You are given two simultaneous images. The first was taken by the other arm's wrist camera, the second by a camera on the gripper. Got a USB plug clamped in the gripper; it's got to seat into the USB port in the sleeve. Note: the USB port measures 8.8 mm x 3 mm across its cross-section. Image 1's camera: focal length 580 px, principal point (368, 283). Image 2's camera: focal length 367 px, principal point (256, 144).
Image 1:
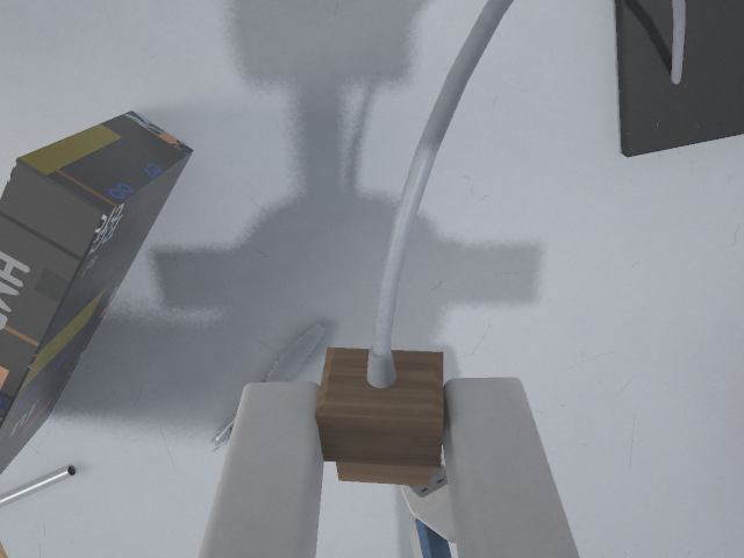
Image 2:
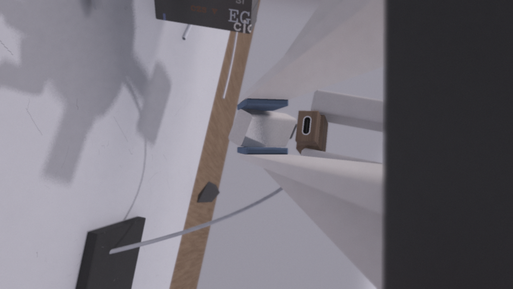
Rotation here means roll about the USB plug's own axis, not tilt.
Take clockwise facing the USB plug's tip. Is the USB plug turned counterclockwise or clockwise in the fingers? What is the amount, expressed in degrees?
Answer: 25° counterclockwise
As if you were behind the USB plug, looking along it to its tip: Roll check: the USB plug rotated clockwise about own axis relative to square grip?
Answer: Yes
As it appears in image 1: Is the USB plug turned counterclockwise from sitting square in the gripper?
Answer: Yes
